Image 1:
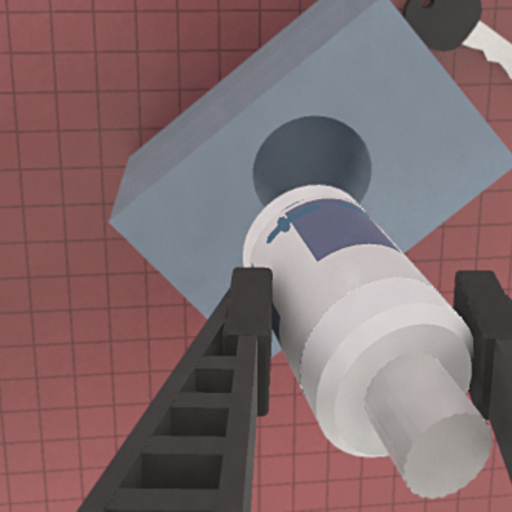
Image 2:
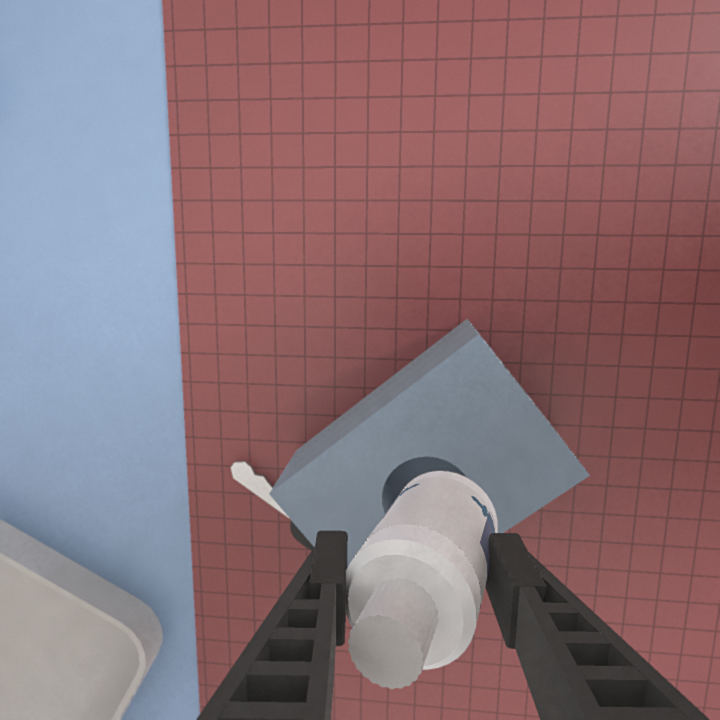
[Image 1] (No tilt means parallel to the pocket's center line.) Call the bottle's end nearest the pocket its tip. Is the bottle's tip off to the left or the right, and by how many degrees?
The left, 12°
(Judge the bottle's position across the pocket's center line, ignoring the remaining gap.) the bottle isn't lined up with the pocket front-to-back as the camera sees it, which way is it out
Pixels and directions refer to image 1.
back, away from the camera
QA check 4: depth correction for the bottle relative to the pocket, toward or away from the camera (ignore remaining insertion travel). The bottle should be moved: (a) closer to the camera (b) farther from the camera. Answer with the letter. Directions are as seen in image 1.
a
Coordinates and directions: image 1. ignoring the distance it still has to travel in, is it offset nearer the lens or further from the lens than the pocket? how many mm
further from the lens, 4 mm
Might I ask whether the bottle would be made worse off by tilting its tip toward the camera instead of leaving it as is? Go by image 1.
Yes
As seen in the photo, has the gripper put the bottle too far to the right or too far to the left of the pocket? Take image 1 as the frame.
It has put it too far to the left.
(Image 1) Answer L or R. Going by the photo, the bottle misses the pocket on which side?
L
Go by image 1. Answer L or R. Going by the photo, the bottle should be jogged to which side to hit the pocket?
R
